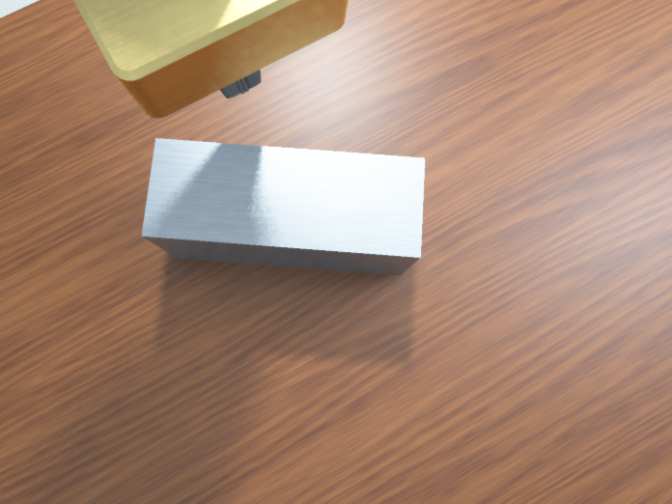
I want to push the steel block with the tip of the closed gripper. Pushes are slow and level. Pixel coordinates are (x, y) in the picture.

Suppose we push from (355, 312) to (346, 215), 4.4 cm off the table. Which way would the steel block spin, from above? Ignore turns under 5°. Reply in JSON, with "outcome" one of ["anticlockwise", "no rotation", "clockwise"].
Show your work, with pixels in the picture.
In the picture, it goes mostly up.
The center of mass is at (289, 213). Projected to the push's height, it's at (287, 207).
The push's line passes right of the center of mass.
Pushing up, right of the center of mass, turns it counterclockwise.
Answer: {"outcome": "anticlockwise"}
